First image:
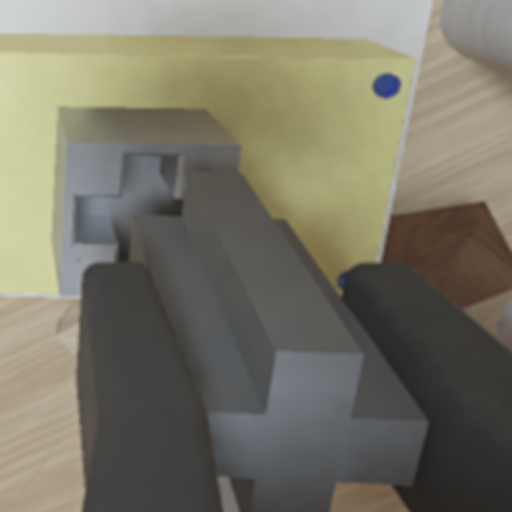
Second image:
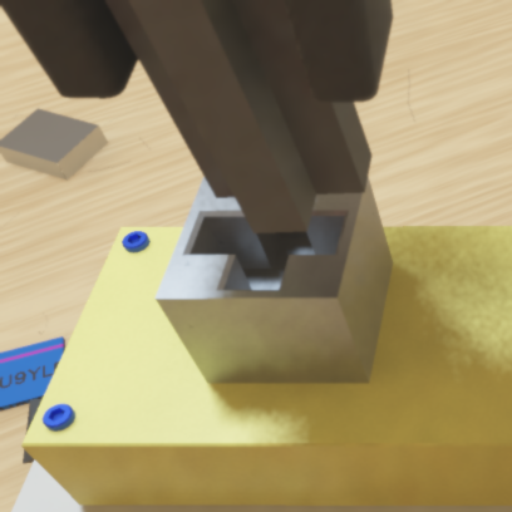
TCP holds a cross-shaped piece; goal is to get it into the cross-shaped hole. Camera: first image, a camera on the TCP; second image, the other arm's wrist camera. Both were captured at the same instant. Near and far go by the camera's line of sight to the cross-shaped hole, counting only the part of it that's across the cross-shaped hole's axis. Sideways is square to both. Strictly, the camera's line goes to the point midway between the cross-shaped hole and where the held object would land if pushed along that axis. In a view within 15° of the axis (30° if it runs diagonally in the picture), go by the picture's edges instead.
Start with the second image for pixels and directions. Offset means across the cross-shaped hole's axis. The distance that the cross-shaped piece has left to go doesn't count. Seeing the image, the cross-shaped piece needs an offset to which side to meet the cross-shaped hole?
The left
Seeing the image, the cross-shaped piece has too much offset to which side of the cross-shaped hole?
The right
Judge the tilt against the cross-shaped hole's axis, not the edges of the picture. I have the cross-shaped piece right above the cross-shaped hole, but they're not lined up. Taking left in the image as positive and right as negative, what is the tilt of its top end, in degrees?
3°
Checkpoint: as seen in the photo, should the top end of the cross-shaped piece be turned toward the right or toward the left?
right
